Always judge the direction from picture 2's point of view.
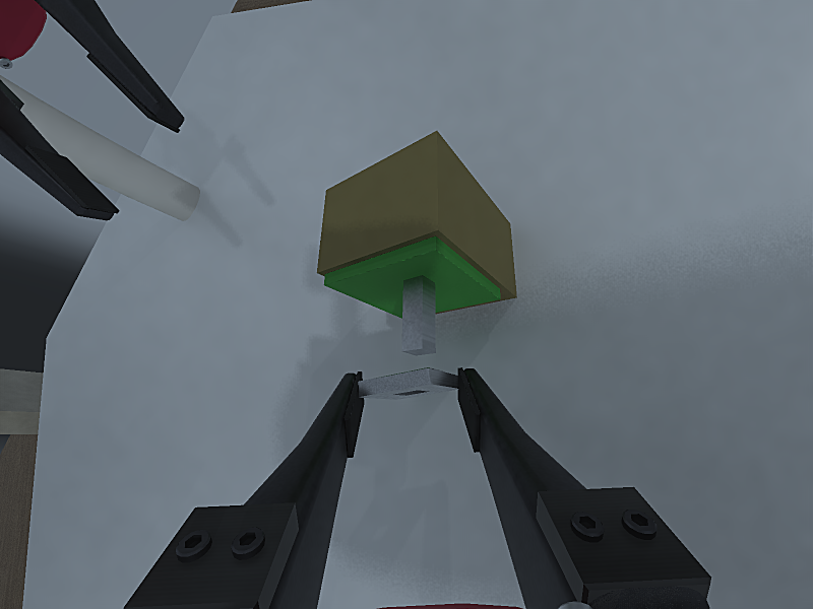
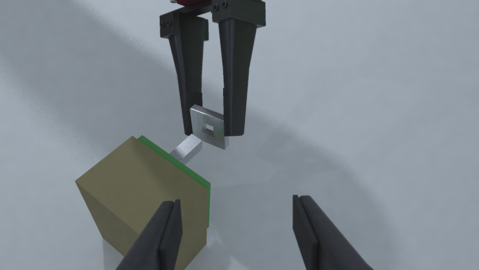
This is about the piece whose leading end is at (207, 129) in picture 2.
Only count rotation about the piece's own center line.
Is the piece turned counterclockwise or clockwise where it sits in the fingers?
Clockwise
